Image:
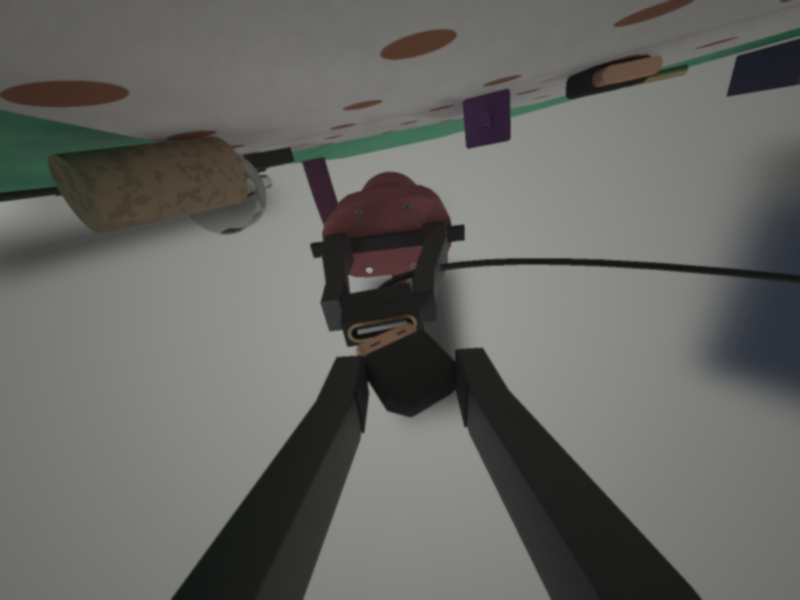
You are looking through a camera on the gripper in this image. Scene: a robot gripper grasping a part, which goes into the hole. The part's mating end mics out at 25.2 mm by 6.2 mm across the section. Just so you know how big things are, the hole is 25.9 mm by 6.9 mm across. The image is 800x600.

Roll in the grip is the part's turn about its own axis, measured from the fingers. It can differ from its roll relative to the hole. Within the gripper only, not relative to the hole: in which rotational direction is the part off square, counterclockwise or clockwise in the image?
Clockwise

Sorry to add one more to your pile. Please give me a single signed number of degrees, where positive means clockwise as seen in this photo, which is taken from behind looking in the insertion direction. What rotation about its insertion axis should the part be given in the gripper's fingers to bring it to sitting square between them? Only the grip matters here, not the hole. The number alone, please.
-3

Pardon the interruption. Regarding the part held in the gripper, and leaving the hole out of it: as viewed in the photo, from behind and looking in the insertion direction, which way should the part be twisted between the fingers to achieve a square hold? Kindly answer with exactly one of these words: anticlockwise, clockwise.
anticlockwise

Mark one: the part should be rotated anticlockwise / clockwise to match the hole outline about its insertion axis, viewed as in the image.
anticlockwise

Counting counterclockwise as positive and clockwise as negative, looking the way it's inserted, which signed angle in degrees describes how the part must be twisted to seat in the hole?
3°

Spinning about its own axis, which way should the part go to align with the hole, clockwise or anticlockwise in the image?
It should go anticlockwise.

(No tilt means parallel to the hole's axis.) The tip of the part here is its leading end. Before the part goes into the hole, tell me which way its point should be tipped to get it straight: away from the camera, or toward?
Away

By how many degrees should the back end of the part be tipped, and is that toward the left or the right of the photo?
23°, toward the left.

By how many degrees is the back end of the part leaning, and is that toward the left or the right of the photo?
23°, toward the right.

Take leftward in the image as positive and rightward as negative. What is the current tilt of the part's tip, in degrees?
23°
